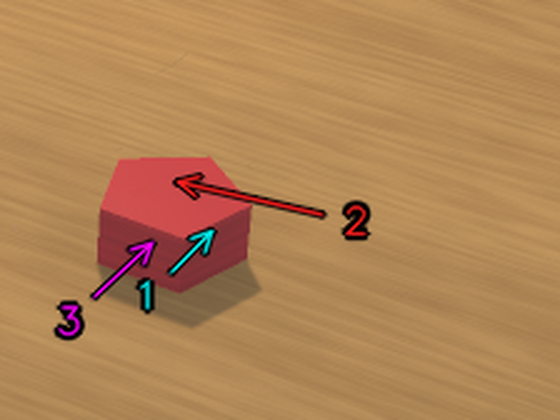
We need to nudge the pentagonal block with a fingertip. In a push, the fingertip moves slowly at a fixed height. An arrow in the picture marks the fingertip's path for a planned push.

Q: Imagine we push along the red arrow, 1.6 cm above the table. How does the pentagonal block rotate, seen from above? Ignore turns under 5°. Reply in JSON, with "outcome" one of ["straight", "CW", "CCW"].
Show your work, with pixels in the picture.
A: The push goes from [322, 214] to [178, 182].
In the picture, it goes mostly left.
The center of mass is at [171, 220]. Projected to the push's height, it's at [171, 211].
The push's line passes above the center of mass.
Pushing left, above the center of mass, turns it counterclockwise.
Answer: {"outcome": "CCW"}
